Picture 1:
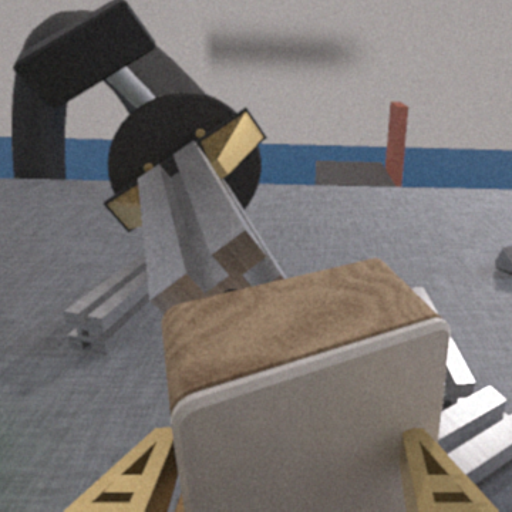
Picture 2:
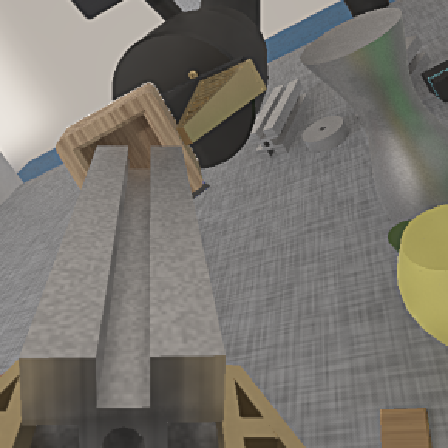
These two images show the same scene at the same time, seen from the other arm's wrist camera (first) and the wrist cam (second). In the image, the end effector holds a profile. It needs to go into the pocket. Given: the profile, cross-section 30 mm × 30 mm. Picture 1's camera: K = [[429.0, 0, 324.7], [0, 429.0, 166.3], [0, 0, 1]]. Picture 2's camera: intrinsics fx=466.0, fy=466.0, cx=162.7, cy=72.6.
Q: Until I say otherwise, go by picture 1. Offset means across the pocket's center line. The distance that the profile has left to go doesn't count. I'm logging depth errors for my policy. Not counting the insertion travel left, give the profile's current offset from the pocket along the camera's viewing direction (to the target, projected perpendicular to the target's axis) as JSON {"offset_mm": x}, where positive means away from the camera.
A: {"offset_mm": -1.9}
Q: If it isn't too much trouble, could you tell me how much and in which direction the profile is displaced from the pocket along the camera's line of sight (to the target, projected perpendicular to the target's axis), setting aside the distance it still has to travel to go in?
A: 1.9 mm toward the camera
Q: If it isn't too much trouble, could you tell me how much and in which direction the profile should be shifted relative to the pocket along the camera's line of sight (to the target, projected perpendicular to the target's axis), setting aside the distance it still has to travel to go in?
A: 1.9 mm away from the camera
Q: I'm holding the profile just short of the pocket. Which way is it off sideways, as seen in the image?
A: Left.
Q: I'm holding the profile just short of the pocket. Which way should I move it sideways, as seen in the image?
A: Right.
